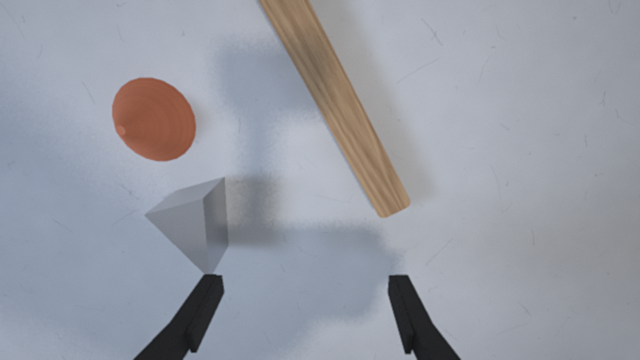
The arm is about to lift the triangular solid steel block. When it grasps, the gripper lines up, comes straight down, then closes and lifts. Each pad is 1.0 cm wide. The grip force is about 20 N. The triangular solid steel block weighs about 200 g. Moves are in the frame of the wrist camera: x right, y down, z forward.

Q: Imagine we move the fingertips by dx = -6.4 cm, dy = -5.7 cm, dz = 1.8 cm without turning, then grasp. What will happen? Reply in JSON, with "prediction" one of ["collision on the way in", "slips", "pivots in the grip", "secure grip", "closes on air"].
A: {"prediction": "closes on air"}
